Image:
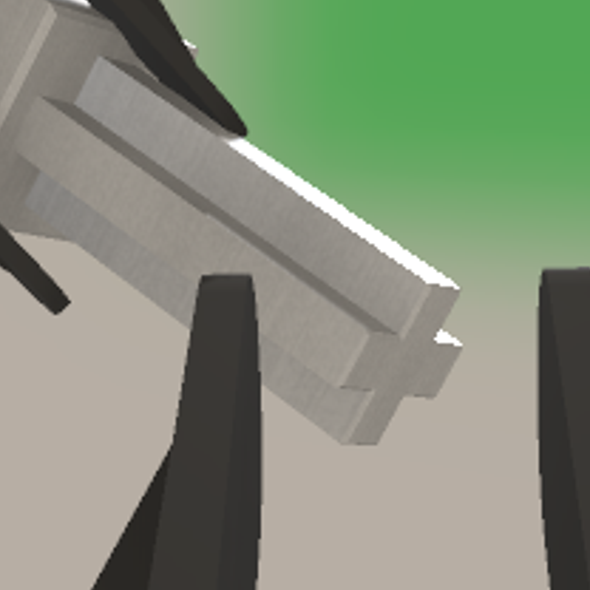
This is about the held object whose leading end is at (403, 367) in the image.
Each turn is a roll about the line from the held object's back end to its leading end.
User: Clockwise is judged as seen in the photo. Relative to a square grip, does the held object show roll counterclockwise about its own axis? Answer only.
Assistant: Yes

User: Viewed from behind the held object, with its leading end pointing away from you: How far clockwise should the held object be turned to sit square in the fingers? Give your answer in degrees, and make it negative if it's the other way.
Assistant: -26

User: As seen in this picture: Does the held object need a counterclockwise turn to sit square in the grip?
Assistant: No
